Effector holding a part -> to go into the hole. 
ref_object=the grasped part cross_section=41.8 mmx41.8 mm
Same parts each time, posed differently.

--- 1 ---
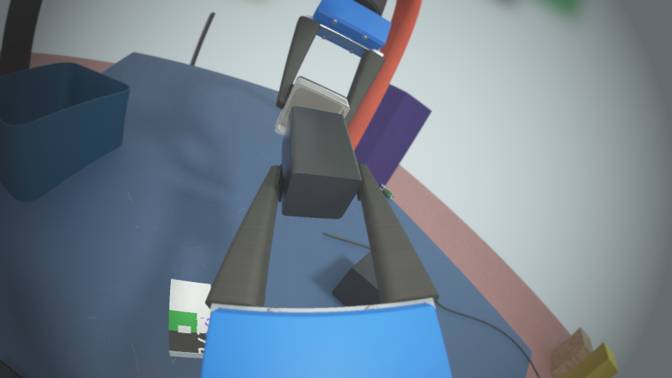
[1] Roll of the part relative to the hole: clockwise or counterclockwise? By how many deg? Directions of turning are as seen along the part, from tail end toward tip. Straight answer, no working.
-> Counterclockwise, 11 deg
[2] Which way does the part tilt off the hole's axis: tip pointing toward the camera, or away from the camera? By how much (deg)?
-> Toward, 10 deg
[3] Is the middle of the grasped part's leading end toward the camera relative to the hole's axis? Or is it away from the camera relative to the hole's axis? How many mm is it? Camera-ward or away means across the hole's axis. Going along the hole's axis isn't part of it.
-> Away, 3.1 mm
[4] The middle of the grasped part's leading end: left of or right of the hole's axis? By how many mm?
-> Right, 1.2 mm

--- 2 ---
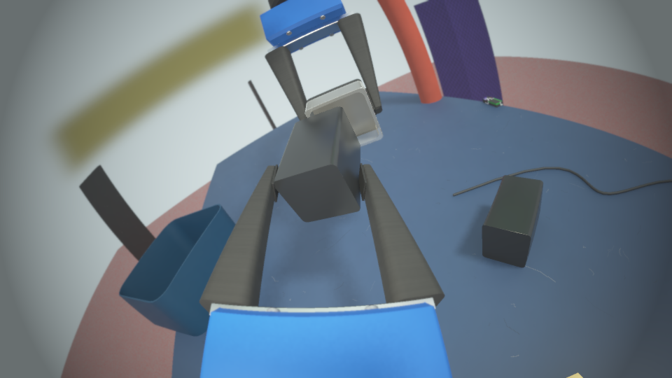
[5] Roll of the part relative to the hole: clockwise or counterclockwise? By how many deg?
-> 0 deg
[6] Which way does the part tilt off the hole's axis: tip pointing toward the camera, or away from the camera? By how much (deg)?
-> Toward, 3 deg
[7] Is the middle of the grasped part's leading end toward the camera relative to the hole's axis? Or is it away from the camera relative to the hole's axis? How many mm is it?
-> Away, 6.2 mm
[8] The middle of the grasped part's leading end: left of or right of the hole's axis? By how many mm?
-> Left, 14.9 mm

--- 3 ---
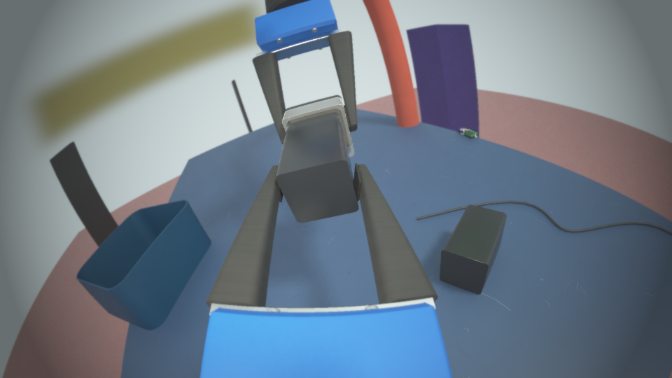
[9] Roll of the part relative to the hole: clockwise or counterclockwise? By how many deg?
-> 0 deg
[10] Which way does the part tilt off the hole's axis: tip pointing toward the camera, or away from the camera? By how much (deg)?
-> 0 deg
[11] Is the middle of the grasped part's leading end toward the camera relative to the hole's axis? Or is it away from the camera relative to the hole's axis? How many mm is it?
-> Away, 0.9 mm
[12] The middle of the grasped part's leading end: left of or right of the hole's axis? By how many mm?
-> Left, 0.7 mm

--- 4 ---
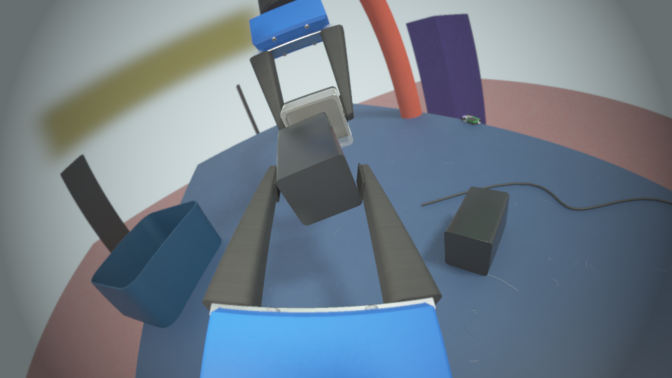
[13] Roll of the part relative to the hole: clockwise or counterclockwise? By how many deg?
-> Counterclockwise, 2 deg
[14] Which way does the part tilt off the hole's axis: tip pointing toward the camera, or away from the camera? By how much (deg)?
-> Away, 2 deg
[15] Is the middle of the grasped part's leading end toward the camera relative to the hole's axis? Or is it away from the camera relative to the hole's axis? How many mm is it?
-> Away, 6.4 mm
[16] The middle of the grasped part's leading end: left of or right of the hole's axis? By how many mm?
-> Left, 5.2 mm

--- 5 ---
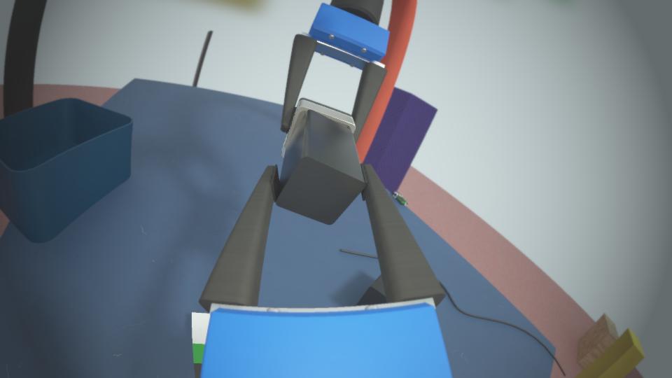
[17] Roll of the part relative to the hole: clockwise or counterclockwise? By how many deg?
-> Clockwise, 9 deg
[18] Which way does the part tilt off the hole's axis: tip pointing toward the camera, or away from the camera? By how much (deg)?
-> Toward, 2 deg
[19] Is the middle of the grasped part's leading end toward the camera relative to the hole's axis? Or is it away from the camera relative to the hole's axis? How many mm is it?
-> Toward, 2.8 mm
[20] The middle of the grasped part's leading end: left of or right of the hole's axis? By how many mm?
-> Right, 1.1 mm

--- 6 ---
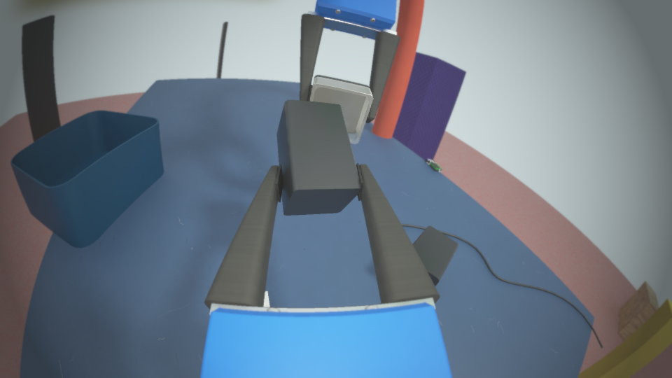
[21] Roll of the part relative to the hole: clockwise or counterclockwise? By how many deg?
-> Clockwise, 5 deg
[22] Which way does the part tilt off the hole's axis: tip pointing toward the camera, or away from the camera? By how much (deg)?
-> Toward, 22 deg
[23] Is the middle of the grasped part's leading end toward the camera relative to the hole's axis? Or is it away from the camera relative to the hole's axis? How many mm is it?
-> Toward, 4.7 mm
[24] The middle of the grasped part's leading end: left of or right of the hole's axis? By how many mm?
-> Left, 23.3 mm

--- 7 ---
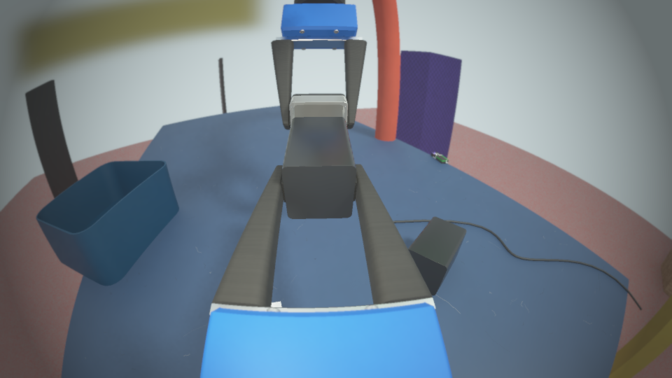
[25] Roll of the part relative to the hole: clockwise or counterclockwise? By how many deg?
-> 0 deg
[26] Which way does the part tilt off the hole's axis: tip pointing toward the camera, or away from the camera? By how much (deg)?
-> 0 deg
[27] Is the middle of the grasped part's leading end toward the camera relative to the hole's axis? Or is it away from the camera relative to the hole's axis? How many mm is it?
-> 0.0 mm
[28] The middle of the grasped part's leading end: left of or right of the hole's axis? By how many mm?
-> 0.0 mm

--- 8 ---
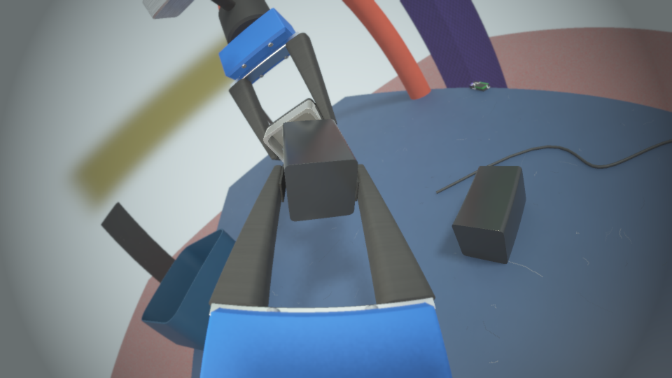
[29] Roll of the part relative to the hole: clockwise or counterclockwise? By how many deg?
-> Clockwise, 35 deg
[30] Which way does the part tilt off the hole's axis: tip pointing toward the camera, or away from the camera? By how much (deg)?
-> Away, 5 deg
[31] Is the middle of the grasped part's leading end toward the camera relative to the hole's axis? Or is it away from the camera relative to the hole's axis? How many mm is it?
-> Toward, 3.6 mm
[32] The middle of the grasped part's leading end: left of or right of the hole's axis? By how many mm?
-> Right, 5.4 mm
